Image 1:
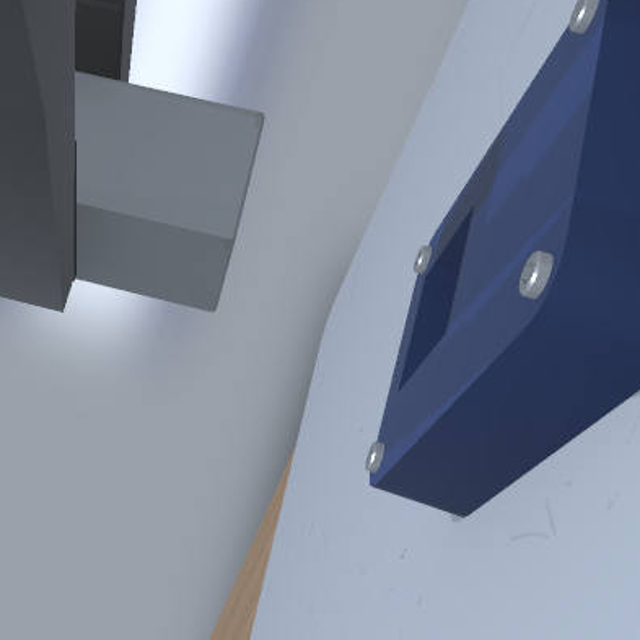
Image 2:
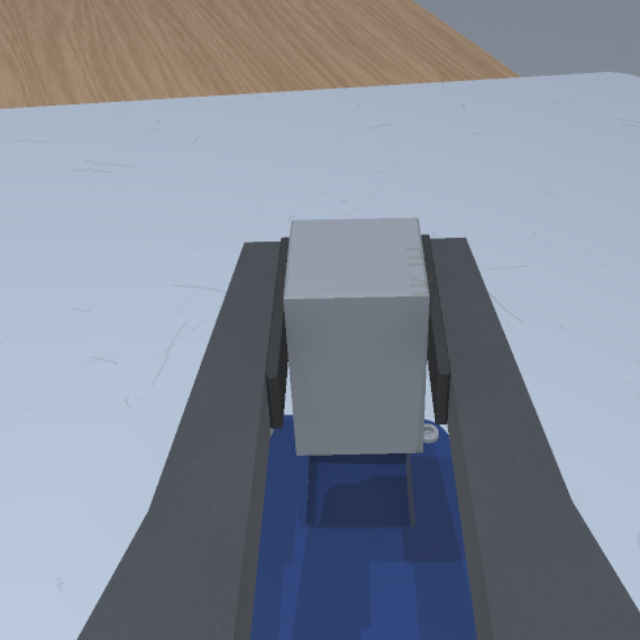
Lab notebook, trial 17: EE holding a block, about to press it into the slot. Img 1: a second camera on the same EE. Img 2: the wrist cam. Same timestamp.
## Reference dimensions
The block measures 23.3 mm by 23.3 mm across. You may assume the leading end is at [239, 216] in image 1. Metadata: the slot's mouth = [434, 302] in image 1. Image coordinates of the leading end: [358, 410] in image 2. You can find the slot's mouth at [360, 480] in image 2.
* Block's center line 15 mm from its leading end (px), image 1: [148, 195]
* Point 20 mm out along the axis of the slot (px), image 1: [317, 265]
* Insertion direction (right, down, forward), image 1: [0.94, 0.31, -0.12]
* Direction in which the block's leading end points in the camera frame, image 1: [0.97, 0.24, -0.10]
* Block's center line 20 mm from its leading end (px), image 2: [357, 331]
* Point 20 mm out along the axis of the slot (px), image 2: [365, 420]
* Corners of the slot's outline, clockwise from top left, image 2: [309, 439], [408, 442], [415, 526], [305, 523]
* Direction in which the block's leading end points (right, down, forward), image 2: [0.01, 0.83, 0.56]
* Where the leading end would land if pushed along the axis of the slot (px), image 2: [349, 520]
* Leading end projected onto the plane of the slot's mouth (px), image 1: [455, 283]
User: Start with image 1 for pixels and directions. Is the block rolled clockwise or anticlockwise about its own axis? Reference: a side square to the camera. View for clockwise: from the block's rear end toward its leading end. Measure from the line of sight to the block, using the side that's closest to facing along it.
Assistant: Anticlockwise
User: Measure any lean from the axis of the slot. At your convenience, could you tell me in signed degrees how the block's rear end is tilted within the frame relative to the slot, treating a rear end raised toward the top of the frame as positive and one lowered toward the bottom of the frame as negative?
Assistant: -4°
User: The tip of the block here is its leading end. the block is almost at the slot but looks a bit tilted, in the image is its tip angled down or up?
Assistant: its tip is angled up.
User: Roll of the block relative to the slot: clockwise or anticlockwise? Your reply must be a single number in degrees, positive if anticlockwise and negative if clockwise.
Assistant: 0
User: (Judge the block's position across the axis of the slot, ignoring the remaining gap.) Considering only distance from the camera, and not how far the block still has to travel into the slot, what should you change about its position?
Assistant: Move it farther from the camera
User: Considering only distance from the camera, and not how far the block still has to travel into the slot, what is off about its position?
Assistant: It is too close to the camera
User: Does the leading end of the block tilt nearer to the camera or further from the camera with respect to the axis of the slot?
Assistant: Further
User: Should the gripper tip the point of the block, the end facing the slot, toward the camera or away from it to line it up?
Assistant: Toward the camera
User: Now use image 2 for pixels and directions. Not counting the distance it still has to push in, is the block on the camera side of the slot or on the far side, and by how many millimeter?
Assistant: On the camera side, 11 mm.
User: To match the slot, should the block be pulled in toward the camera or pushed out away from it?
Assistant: Pushed out
